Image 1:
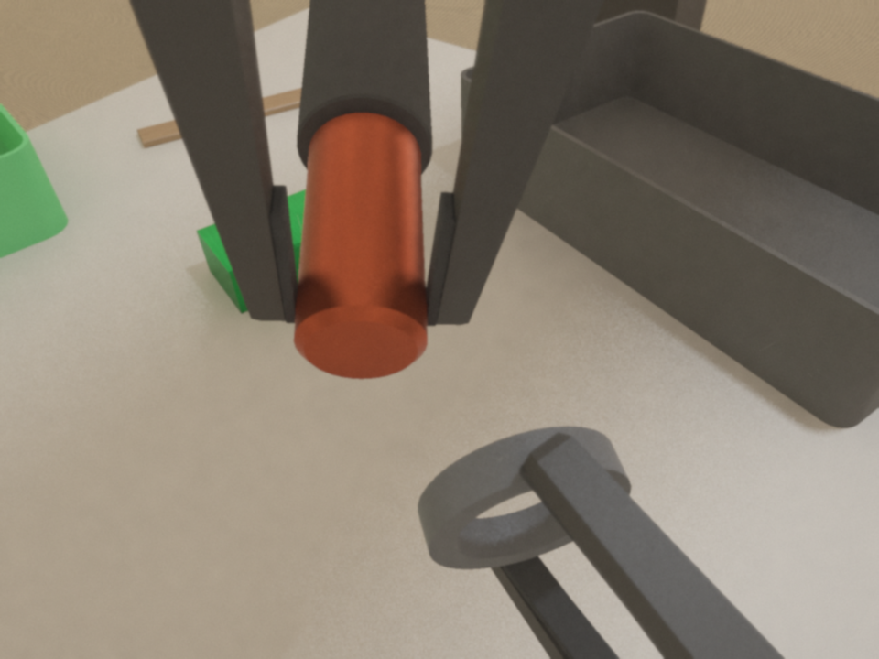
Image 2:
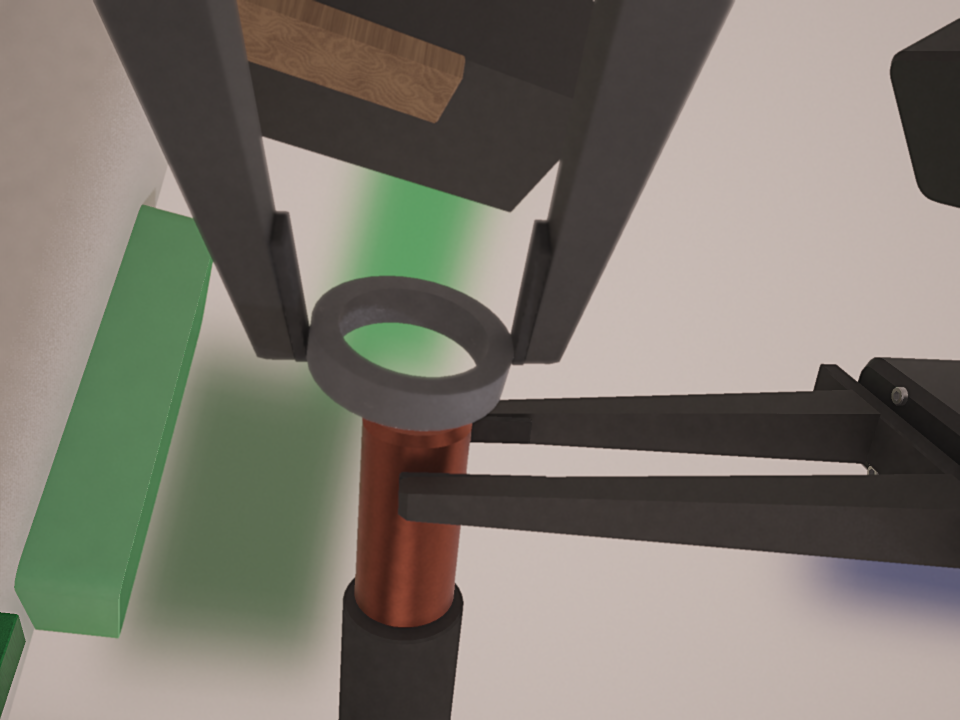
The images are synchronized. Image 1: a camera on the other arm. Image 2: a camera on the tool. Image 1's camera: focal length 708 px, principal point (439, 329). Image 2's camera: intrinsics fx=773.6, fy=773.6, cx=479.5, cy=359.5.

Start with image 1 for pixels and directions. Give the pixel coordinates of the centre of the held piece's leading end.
(515, 481)

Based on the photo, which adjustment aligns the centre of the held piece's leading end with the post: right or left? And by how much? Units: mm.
left, 27 mm

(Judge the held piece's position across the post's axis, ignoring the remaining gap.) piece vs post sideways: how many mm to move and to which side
27 mm, left

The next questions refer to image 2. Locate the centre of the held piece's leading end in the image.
(407, 365)

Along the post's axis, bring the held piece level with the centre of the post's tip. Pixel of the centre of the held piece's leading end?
(399, 477)

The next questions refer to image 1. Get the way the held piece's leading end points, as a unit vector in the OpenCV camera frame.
[-0.27, -0.76, 0.59]

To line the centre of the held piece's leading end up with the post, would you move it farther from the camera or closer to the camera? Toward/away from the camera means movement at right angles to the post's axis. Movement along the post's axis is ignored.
closer

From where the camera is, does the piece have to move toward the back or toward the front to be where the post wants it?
front

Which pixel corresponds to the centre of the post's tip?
(361, 352)

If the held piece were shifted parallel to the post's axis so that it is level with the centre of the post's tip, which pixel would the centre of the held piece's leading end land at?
(503, 363)

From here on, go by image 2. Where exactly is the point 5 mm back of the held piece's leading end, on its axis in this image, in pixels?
(412, 342)

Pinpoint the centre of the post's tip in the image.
(417, 412)

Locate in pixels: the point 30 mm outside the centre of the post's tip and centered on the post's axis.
(427, 287)

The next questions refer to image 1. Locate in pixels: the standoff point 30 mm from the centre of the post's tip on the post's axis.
(357, 509)

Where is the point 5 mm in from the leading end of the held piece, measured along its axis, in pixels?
(525, 507)

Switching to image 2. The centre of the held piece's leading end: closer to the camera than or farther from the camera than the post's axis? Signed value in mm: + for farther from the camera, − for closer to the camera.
-28
